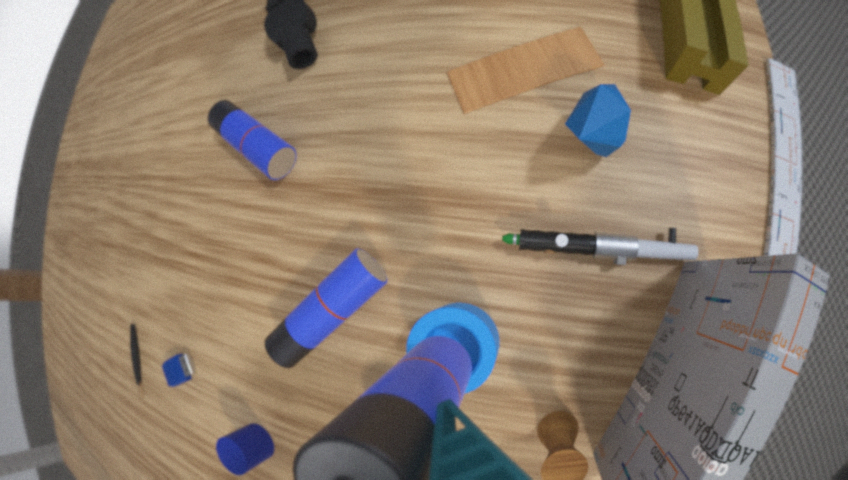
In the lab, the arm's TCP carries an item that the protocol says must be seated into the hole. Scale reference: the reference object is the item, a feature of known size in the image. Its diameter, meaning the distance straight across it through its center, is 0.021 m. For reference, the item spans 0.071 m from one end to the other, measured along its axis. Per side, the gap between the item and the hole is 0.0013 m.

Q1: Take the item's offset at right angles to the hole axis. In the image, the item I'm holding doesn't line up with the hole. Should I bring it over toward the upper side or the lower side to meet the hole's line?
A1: lower

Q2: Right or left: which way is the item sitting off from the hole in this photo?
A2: right

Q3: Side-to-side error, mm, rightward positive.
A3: 2 mm

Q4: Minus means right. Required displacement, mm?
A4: 2 mm

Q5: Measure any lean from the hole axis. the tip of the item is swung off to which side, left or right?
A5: left

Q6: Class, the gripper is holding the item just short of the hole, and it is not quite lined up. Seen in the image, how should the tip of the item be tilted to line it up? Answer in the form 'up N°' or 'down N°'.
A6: down 3°

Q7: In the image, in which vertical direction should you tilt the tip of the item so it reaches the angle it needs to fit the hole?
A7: Down
